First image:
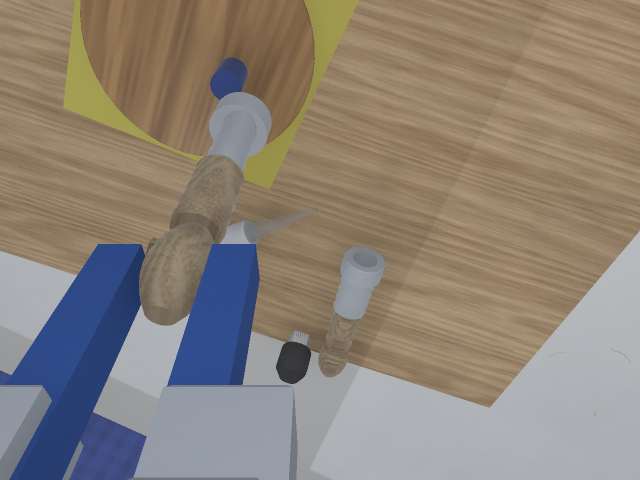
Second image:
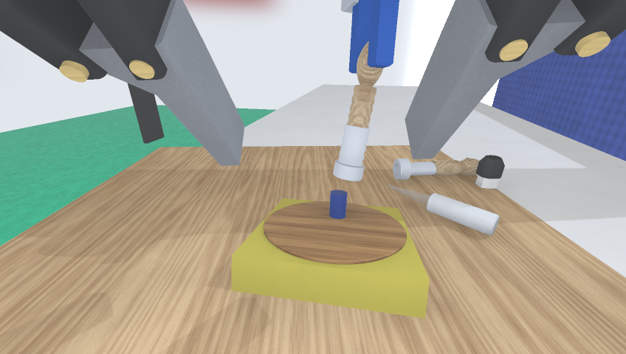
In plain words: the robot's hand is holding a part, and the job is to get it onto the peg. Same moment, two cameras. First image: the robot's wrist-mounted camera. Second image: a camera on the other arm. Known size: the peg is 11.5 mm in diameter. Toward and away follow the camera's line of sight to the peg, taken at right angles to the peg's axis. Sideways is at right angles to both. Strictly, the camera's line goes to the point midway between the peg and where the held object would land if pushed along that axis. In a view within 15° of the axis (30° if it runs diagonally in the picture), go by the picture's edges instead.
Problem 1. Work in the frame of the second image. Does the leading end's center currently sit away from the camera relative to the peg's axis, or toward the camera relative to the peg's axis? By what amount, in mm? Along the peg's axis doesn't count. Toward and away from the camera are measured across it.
Away, 10 mm

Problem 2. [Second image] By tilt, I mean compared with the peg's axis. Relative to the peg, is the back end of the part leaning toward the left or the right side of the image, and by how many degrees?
Toward the right side, 8 degrees

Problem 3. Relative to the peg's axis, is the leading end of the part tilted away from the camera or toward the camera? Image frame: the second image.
Away
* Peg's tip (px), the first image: (225, 86)
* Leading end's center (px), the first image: (243, 118)
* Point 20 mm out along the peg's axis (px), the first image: (215, 106)
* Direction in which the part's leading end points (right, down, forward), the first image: [0.08, -0.70, 0.71]
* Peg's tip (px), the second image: (338, 192)
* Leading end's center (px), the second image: (347, 176)
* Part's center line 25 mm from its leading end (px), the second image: (354, 141)
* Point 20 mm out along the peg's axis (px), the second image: (340, 163)
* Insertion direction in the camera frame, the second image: [-0.03, 0.97, 0.23]
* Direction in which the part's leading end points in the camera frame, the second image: [-0.16, 0.95, 0.28]
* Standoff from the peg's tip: 9 mm
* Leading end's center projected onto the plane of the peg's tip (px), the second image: (346, 189)
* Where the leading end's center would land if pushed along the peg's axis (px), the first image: (247, 109)

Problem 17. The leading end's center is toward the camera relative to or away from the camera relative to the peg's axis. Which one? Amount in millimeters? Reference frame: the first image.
Away, 4 mm

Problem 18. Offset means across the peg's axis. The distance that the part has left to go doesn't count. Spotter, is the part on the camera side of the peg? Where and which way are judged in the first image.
No
